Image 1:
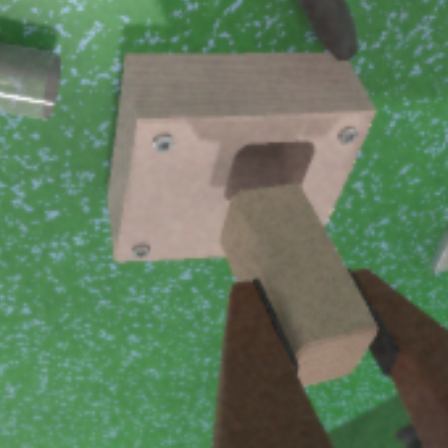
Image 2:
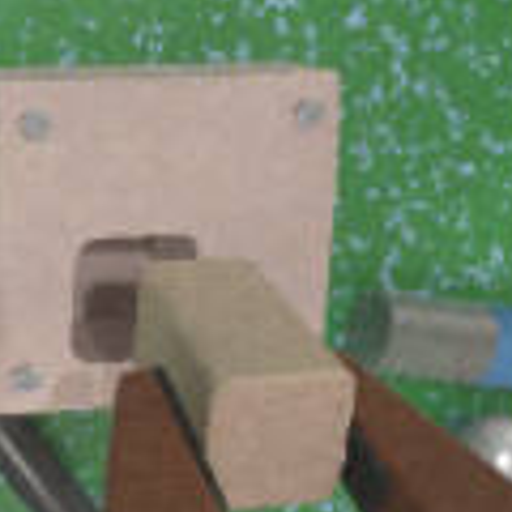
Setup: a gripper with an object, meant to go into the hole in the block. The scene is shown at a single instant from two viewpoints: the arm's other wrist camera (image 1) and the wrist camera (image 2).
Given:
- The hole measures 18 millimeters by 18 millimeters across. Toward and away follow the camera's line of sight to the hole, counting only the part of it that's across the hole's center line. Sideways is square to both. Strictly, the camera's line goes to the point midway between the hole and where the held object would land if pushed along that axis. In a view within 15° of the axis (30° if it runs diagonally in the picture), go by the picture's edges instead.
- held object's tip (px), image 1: (259, 212)
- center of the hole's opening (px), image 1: (269, 172)
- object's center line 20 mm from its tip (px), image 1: (296, 289)
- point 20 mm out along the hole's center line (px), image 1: (294, 247)
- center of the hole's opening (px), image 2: (135, 299)
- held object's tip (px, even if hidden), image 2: (193, 313)
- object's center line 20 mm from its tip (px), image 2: (235, 378)
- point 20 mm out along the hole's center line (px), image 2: (185, 346)
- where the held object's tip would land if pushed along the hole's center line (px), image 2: (167, 292)
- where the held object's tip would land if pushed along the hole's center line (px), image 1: (247, 176)
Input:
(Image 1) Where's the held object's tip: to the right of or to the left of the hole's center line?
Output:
left
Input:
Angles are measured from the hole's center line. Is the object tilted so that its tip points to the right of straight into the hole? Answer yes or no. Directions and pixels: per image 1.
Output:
no
